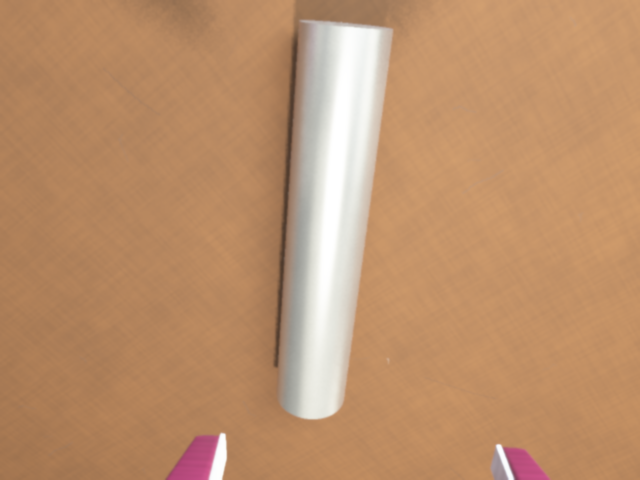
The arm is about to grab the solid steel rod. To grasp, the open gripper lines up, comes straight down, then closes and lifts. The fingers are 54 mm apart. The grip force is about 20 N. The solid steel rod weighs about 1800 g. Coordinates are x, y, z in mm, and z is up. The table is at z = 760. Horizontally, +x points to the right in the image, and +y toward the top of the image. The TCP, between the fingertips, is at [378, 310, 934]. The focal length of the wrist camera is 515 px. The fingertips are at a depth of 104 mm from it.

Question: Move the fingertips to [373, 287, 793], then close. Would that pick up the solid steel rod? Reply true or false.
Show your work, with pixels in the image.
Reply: Open fingertips: [274, 246] and [389, 250]
Their height above the table: 33 mm
Way in: clear.
The fingers overlap it by 6 mm from their tips.
They meet a corner or a slope.
That's too steep for friction to hold.
Answer: false

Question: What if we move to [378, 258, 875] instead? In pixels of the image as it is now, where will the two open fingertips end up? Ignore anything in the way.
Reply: [267, 423] and [423, 429]

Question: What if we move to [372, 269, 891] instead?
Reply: [242, 435] and [416, 443]

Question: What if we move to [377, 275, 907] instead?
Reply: [250, 463] and [445, 471]

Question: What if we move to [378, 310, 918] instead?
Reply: [238, 391] and [473, 401]

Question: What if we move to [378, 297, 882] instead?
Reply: [260, 343] and [437, 350]

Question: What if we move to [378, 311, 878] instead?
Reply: [259, 296] and [439, 303]
